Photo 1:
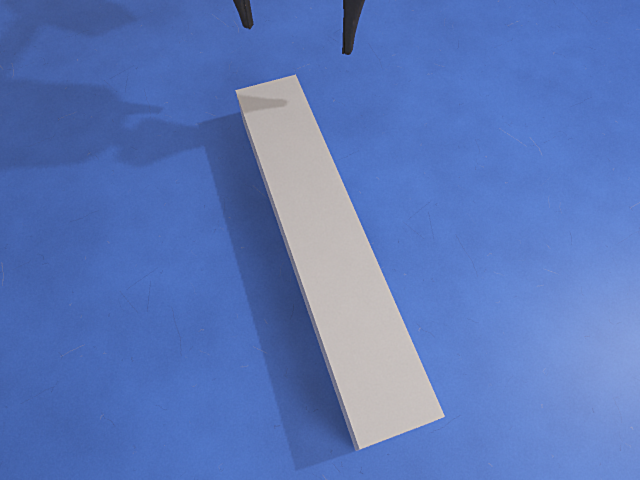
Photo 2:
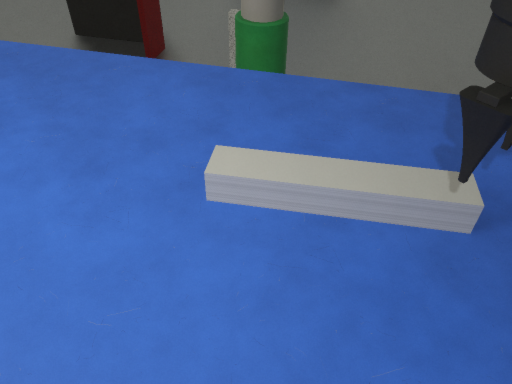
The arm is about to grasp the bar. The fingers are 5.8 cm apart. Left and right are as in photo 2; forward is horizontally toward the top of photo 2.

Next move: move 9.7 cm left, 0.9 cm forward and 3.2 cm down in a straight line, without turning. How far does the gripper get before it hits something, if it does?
All the way
